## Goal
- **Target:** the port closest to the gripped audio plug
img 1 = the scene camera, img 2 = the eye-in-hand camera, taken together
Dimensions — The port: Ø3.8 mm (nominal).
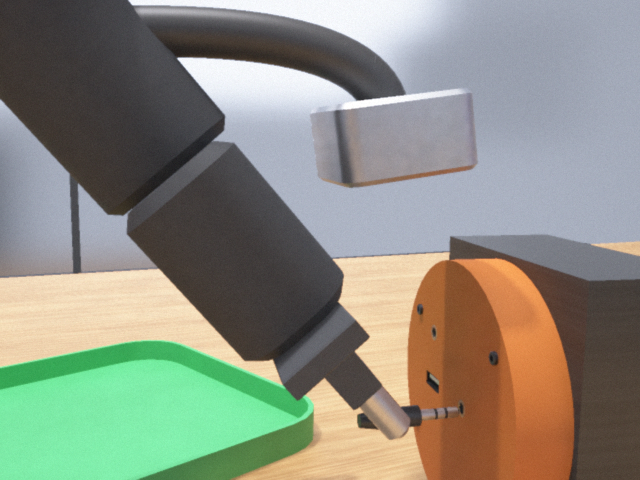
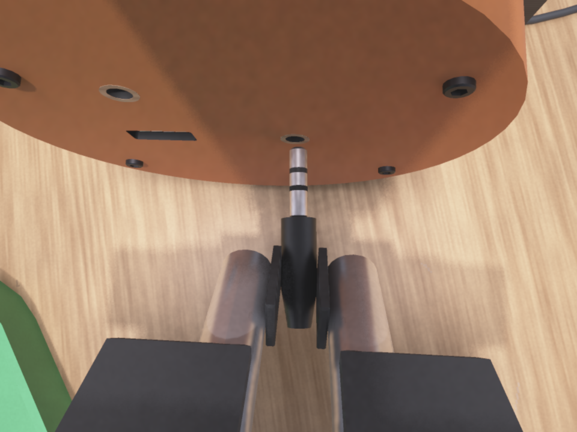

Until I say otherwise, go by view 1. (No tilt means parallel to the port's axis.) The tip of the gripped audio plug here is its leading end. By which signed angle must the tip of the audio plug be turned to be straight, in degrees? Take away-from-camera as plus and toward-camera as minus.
-1.9°
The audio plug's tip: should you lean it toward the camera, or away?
toward
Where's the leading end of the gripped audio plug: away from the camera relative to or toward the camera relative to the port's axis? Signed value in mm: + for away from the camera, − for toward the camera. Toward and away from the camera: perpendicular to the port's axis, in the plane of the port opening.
0
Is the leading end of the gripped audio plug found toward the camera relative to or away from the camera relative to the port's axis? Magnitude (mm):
0 mm
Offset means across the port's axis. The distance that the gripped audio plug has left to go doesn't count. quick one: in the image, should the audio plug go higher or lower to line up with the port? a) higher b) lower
a
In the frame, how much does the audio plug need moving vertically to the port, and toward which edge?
1 mm, toward the top edge
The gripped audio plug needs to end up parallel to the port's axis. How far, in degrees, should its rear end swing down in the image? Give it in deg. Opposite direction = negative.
-1.0
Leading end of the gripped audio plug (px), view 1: [457, 411]
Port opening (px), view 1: [461, 408]
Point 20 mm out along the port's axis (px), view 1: [404, 412]
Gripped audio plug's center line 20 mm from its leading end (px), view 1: [400, 417]
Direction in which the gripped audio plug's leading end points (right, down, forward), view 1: [0.97, -0.02, 0.24]
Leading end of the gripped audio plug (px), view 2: [298, 148]
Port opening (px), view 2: [295, 139]
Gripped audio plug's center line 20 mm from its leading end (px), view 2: [298, 250]
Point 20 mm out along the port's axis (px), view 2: [291, 241]
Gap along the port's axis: 2 mm
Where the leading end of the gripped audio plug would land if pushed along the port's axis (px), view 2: [298, 140]
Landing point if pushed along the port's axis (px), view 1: [462, 411]
